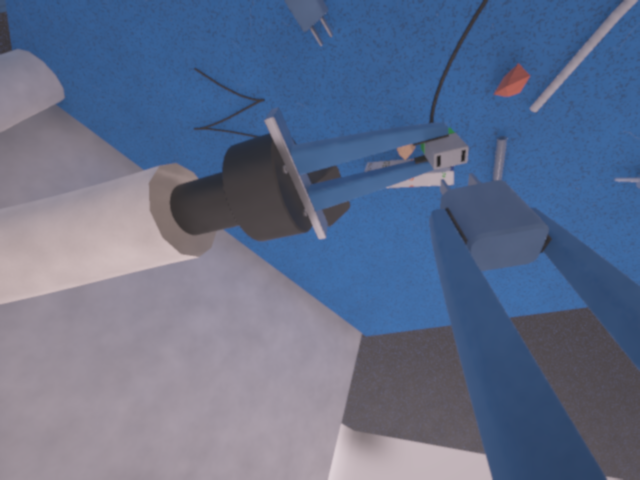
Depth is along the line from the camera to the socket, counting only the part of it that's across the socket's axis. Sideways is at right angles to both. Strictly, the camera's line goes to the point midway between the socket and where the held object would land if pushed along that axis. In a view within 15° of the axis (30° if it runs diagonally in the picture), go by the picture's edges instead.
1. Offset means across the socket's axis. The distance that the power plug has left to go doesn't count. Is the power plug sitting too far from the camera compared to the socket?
No

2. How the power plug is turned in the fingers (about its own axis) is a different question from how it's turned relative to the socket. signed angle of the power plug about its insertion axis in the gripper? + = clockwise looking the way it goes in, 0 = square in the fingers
-12.7°

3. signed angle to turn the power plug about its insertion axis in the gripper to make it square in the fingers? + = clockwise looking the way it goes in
+12.7°

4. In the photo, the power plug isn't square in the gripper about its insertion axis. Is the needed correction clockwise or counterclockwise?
Clockwise

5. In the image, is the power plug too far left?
Yes

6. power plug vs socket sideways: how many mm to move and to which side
4.4 mm, right
